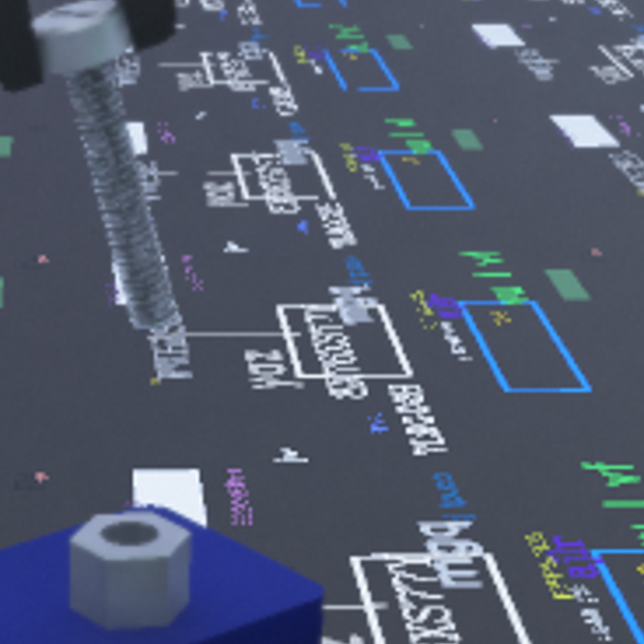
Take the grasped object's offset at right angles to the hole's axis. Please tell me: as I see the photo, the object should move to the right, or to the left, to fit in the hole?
To the left
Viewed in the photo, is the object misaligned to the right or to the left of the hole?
Right
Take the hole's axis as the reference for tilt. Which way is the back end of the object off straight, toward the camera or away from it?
Toward the camera, by 2.4°.
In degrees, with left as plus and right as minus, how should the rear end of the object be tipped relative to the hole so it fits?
-14.1°
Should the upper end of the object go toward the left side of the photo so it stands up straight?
No
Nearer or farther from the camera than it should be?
farther
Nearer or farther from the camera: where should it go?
nearer
